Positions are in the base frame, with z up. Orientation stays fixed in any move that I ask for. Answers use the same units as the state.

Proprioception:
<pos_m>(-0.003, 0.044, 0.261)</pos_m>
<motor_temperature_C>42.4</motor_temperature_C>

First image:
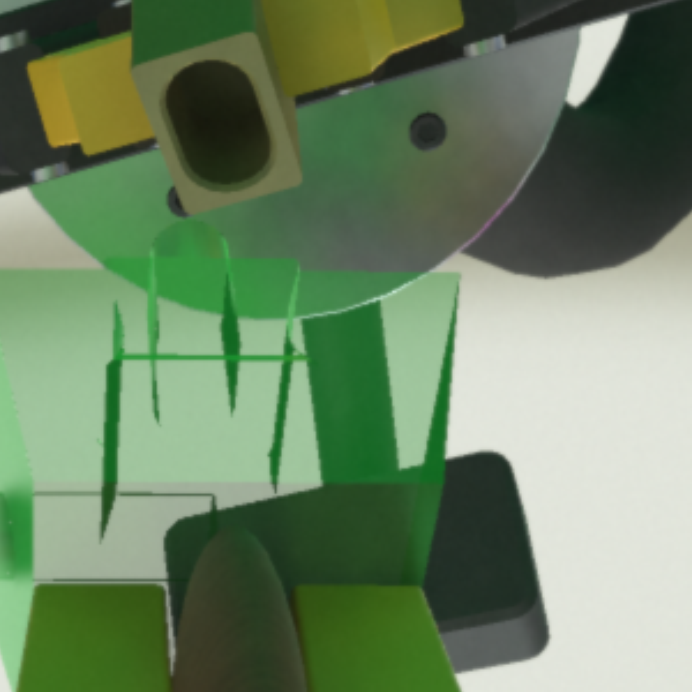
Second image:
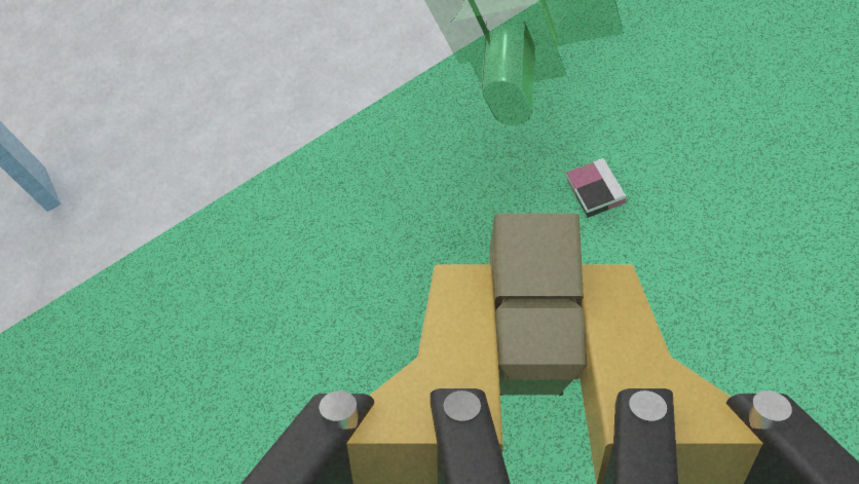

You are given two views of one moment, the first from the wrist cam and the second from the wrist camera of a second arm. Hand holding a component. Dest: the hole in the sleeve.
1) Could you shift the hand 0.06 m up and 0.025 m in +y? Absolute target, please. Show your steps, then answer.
Now at (-0.003, 0.044, 0.261)
Move by (0.000, 0.025, 0.060)
x: -0.003 + 0.000 = -0.003
y: 0.044 + 0.025 = 0.069
z: 0.261 + 0.060 = 0.321
Final answer: (-0.003, 0.069, 0.321)
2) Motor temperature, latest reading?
42.4 C
